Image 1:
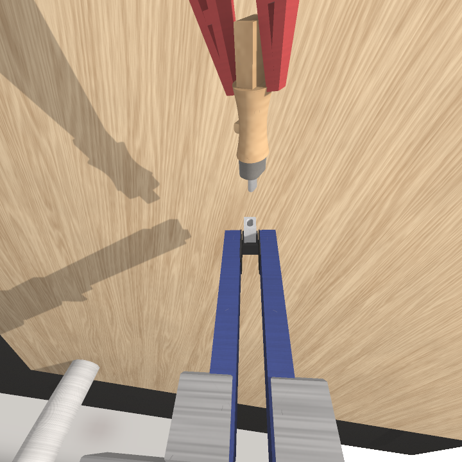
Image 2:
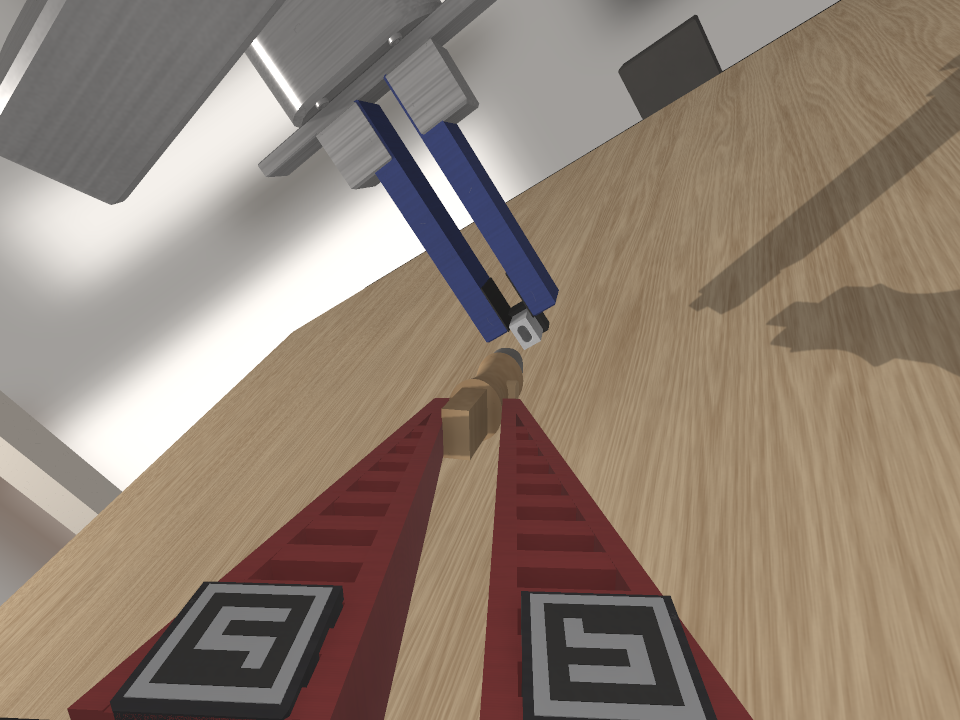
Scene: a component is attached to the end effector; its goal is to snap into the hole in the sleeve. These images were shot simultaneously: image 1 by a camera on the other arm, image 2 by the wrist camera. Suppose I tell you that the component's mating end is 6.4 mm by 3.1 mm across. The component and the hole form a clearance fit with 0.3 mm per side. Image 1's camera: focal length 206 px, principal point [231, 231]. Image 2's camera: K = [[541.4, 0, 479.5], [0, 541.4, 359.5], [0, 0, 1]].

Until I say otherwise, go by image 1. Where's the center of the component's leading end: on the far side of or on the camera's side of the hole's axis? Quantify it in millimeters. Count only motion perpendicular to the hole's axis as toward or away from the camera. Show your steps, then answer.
Image 1: tip at [252, 188], hole at [249, 222]
Image 2: tip at [514, 361], hole at [524, 334]
Let g be the gap along the axis, d the offset away from image 1's camera, and s the offset to the right in image 1
s ≈ 1.6 mm
In image 1 it looks 18.6 mm out along the axis: 0.76 g + 0.65 d - 0.01 s = 18.6
In image 2 it looks -0.9 mm across the axis (right is positive): 0.72 d - 0.69 s = -0.9
Solving: g = 24.3 mm, d = 0.3 mm
Final answer: Far side, 0.3 mm
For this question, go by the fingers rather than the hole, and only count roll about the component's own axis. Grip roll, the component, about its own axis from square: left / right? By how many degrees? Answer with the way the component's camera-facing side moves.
0°
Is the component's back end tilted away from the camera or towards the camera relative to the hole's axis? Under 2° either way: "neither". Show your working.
If it were straight, the component would be seen about 58° from end-on
It's seen about 49° from end-on
Its back end leans 58 - 49 = 9° towards the camera, so its tip points away from the camera
Final answer: Towards
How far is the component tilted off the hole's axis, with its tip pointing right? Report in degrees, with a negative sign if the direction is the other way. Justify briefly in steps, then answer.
Tip at [252, 188]
50 mm back along its center line: [253, 81]
If it were straight, that would be at [252, 75]
The difference has a component of 0.5 px right
At about 2.71 px/mm, that's 0.5 / 2.71 = 0.2 mm
Its back end leans asin(0.2 / 50) = 0° that way
Final answer: 0
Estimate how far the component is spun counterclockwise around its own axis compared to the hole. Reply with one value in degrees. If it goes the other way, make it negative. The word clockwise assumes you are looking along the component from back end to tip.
-31
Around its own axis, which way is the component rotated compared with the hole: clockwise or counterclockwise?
Clockwise
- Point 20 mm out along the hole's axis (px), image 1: [249, 195]
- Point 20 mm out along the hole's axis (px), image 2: [519, 353]
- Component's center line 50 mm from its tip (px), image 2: [474, 410]
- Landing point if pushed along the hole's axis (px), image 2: [521, 336]
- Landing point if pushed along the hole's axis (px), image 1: [252, 222]
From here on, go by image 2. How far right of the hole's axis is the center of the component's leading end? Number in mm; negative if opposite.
-0.9
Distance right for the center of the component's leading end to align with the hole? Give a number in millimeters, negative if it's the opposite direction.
0.9
